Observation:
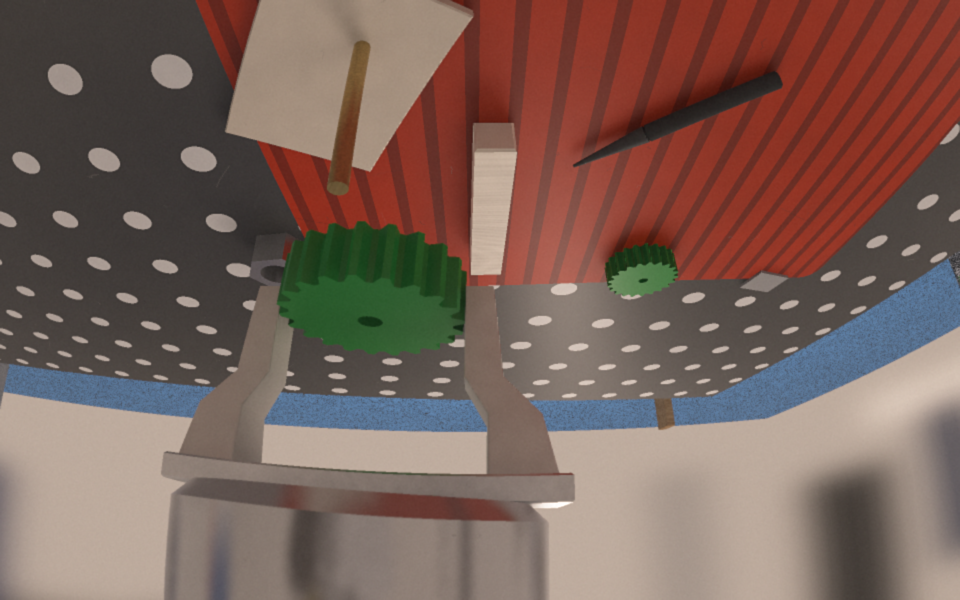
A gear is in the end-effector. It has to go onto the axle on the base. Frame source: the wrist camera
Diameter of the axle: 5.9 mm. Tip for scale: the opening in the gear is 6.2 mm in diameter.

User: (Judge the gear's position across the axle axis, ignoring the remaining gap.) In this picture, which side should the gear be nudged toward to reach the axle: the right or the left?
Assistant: It should be nudged toward the left.
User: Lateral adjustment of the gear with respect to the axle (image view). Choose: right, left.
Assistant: Left
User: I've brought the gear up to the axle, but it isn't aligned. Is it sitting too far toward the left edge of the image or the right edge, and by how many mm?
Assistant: The right edge, 12.1 mm
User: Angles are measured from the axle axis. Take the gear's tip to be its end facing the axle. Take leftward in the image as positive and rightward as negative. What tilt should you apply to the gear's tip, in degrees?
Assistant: 4°
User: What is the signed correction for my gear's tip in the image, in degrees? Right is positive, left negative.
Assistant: -4°
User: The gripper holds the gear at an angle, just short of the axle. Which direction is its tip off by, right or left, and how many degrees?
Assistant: Right, 4 degrees
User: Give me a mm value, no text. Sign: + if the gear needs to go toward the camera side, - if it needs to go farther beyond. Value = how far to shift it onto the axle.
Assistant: 2.6
